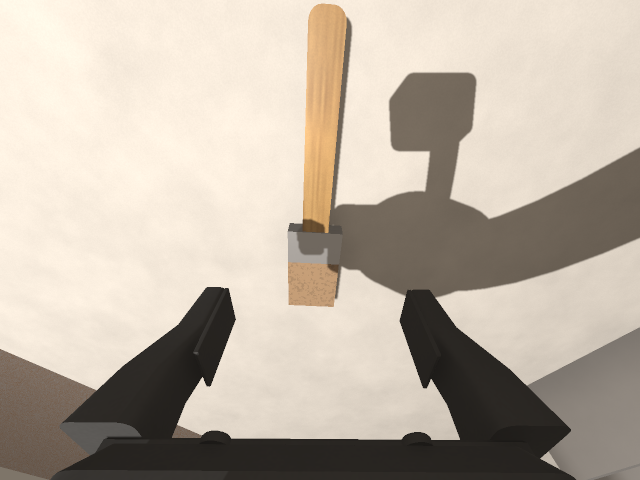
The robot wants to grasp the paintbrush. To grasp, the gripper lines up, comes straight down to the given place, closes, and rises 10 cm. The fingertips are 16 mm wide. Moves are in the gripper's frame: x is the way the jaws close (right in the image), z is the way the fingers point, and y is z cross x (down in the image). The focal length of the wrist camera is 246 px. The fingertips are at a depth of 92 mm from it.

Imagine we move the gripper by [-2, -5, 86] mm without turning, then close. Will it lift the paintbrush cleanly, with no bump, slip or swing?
Yes
